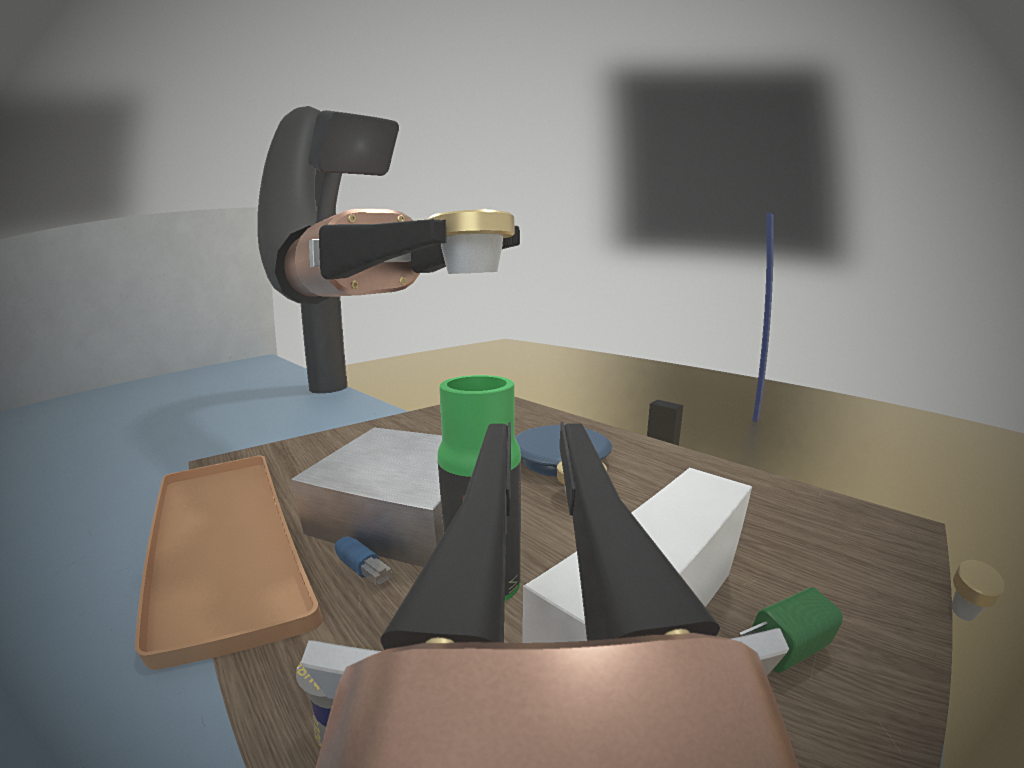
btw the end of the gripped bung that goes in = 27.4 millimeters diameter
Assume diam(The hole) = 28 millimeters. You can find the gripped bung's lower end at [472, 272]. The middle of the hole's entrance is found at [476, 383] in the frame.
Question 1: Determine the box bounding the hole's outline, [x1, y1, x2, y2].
[447, 376, 506, 391]
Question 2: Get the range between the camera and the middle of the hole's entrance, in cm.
20.0 cm
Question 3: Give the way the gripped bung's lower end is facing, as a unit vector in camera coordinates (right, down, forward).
[0.03, 0.97, 0.25]
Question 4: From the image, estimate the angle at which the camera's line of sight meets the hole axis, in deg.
76.0°
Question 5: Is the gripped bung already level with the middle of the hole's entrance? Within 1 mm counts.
no
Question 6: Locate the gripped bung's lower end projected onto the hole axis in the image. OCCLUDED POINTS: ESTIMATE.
[474, 272]
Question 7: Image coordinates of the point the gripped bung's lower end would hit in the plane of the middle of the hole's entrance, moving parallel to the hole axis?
[475, 382]
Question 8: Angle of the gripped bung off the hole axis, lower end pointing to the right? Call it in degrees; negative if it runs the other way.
+1.3
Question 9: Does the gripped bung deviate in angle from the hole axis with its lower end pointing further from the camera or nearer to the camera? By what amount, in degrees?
further, 0.1°
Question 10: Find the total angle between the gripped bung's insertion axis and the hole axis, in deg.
1.3°
